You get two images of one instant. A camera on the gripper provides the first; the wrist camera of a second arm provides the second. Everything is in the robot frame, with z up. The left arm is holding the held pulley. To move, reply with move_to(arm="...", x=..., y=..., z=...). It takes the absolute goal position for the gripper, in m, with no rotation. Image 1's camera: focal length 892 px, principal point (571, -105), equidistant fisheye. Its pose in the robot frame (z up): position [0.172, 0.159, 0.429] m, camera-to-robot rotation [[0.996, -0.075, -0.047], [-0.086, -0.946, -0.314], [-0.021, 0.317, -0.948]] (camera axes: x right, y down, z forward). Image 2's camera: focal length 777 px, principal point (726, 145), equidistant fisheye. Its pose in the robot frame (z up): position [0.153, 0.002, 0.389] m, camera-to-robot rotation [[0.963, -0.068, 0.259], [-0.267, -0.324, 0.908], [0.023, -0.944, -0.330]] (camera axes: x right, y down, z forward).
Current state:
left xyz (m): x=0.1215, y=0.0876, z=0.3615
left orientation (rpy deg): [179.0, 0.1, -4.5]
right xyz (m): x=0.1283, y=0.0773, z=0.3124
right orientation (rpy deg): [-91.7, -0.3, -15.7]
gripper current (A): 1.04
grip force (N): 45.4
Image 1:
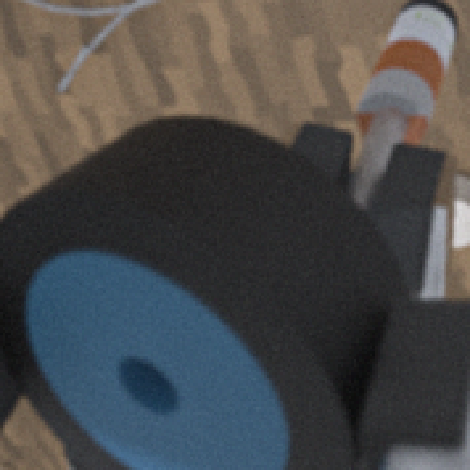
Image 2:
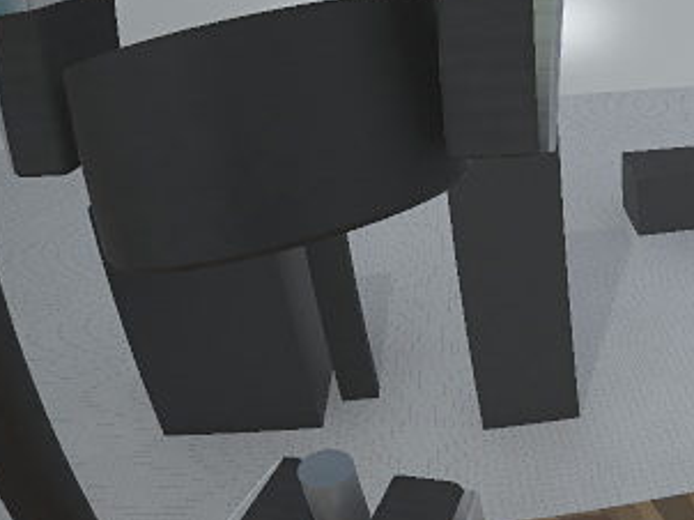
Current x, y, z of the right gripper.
x=0.1283, y=0.0773, z=0.3124
